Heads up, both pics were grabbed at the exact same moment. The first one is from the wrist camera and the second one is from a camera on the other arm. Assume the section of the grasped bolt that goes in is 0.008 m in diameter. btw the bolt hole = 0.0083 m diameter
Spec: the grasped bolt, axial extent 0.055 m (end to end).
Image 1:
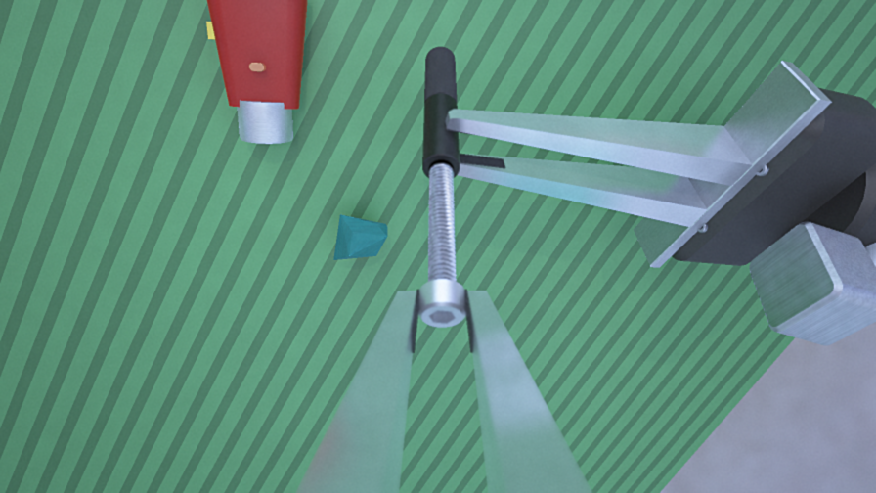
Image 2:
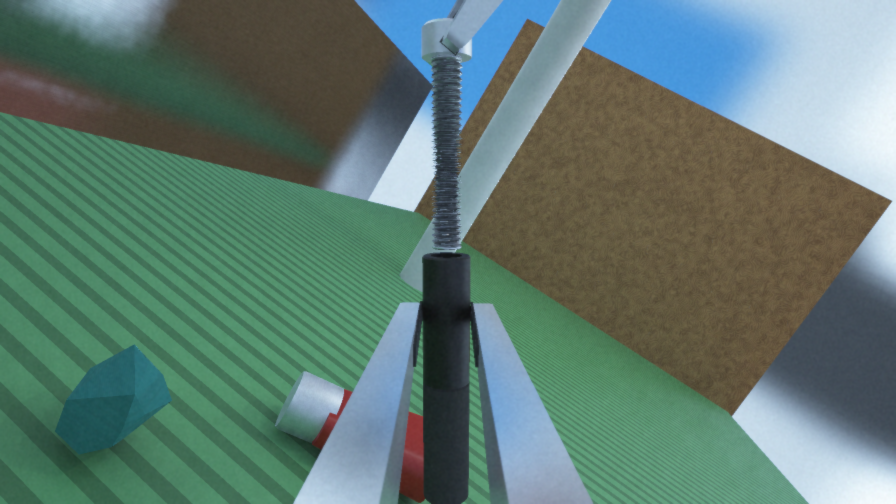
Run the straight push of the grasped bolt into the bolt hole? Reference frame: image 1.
Yes. It's lined up and straight, so guide it straight in.
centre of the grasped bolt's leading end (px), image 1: (441, 172)
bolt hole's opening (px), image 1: (441, 168)
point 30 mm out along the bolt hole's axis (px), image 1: (441, 237)
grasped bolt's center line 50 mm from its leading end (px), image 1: (442, 300)
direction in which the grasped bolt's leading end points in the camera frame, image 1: [0.00, -0.78, 0.63]
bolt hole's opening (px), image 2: (446, 255)
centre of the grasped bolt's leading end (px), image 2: (446, 248)
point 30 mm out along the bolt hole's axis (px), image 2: (446, 138)
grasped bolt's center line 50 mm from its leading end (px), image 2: (446, 47)
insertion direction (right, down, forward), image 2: [0.00, 0.99, 0.14]
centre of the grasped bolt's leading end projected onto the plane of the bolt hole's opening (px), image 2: (446, 255)
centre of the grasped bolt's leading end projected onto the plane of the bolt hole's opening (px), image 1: (441, 168)
